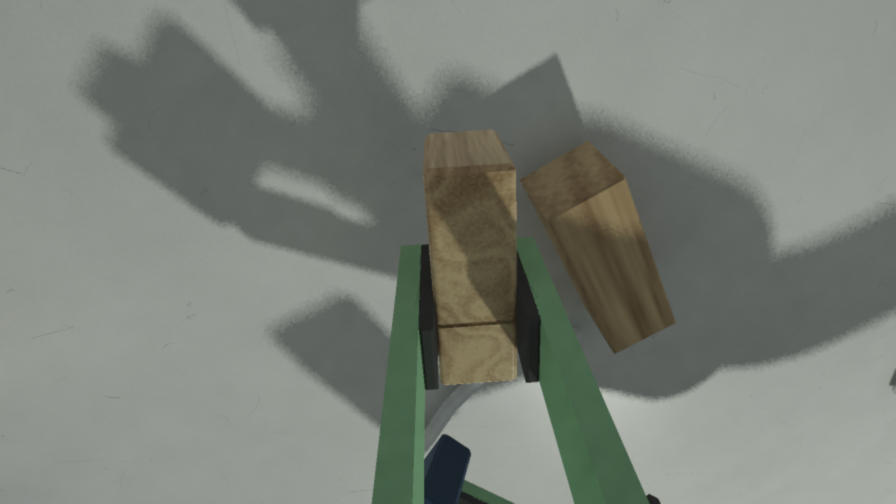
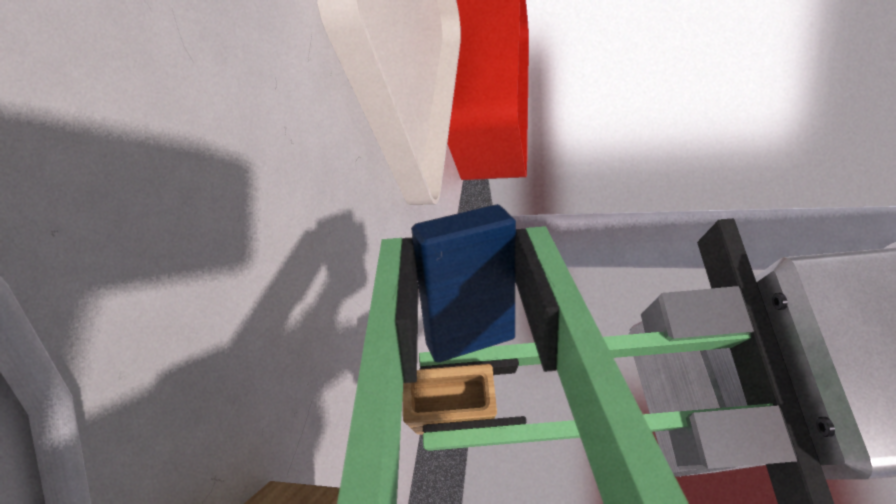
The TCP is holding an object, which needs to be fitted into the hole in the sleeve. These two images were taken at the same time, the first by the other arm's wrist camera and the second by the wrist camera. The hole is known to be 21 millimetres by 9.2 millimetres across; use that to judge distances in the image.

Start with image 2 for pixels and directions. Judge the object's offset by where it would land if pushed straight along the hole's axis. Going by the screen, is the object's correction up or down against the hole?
The correction is down on the screen.

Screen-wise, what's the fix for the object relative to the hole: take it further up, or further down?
Take it further down on the screen.

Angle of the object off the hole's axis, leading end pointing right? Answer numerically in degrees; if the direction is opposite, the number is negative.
3

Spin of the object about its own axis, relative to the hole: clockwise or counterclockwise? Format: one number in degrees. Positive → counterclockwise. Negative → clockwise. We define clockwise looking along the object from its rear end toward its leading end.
17

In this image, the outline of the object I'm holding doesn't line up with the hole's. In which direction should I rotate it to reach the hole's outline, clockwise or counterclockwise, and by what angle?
Clockwise, 17°.

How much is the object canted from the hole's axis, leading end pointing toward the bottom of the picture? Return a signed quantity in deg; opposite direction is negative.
33

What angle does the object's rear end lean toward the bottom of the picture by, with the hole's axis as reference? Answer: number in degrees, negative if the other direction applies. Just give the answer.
-33

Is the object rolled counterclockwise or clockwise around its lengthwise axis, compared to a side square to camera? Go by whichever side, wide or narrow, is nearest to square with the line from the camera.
Counterclockwise

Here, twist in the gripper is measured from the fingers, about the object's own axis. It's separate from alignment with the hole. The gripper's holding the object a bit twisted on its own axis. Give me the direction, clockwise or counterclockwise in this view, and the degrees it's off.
Counterclockwise, 17°

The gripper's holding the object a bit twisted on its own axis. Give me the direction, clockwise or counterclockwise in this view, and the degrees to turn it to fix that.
Clockwise, 17°
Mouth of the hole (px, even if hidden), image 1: (473, 342)
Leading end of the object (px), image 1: (449, 468)
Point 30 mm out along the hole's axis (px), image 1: (478, 448)
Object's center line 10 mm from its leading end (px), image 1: (427, 496)
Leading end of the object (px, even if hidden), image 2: (470, 341)
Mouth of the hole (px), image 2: (448, 392)
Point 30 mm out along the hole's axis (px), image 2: (444, 372)
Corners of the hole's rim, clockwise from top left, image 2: (410, 379), (484, 373), (487, 406), (411, 412)
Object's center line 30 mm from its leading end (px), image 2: (463, 232)
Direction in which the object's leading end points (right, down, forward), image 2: [0.07, 0.84, 0.54]
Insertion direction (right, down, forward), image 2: [0.02, 0.42, 0.91]
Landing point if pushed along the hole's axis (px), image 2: (469, 366)
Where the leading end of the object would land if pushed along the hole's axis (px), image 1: (441, 364)
